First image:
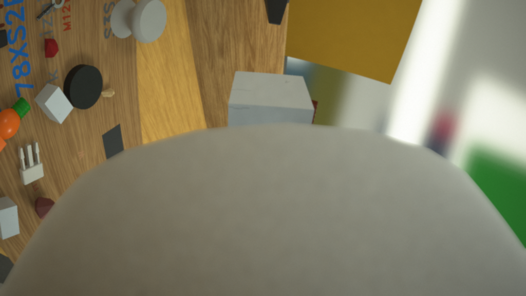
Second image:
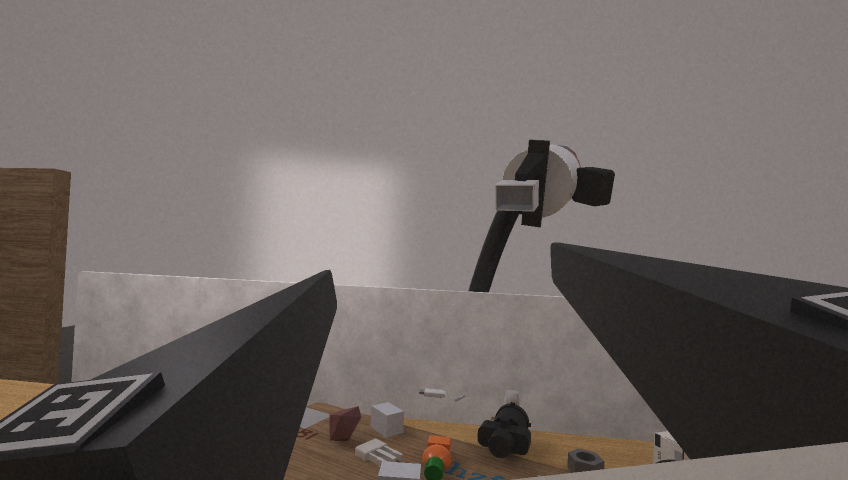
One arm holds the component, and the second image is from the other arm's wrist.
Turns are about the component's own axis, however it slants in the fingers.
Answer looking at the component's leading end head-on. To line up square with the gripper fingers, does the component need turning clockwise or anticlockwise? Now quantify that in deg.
4.6° clockwise
